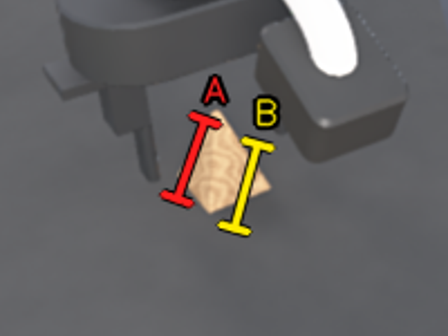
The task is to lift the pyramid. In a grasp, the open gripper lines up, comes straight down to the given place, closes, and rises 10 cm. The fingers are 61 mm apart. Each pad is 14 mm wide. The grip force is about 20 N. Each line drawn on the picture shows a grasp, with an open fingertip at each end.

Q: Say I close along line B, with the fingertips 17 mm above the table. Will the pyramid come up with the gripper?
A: No.
